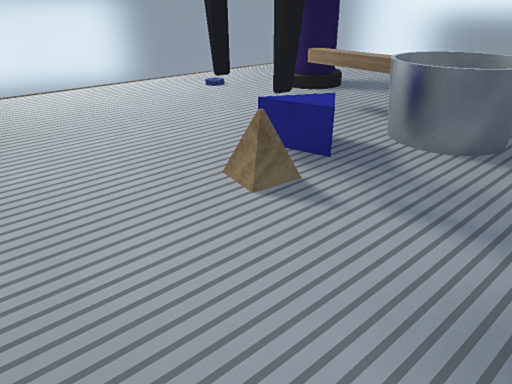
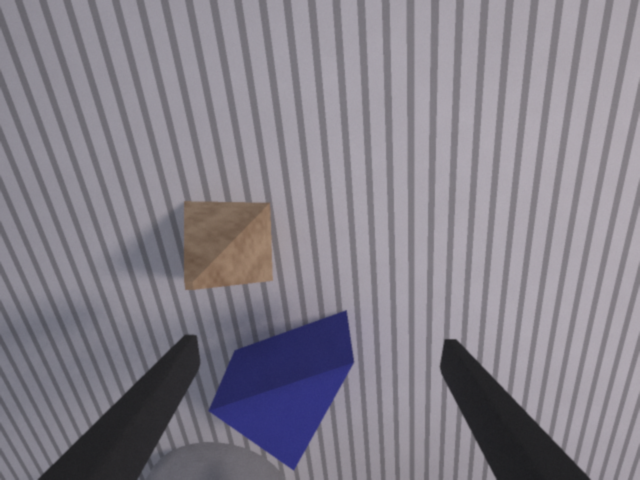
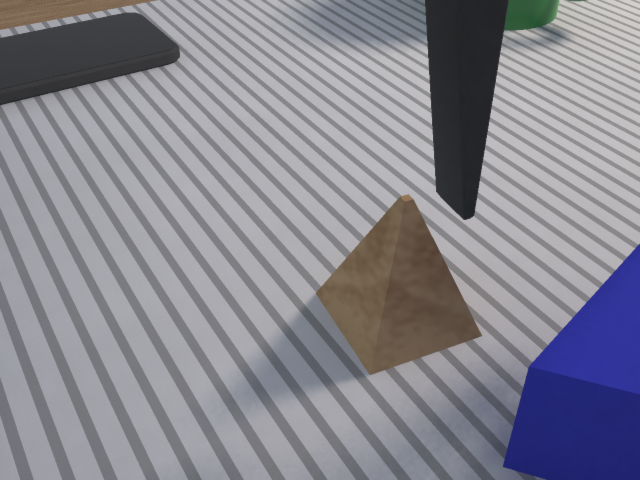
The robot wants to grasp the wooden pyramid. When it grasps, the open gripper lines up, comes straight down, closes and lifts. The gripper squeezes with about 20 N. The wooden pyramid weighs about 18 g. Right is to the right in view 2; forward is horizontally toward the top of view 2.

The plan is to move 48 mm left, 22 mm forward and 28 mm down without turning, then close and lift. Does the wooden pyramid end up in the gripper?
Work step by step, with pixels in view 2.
Open fingertips: [105, 259] and [306, 263]
Their height above the table: 28 mm
Way in: clear.
The fingers overlap it by 20 mm from their tips.
Width at the pads: 18 mm
Once gripped, the pads press on it about 20° from head-on.
Weight: about 18 g
Center of mass: [222, 251], 1 mm horizontally from the middle of where it's gripped
The pads can hold that.
Answer: Yes.
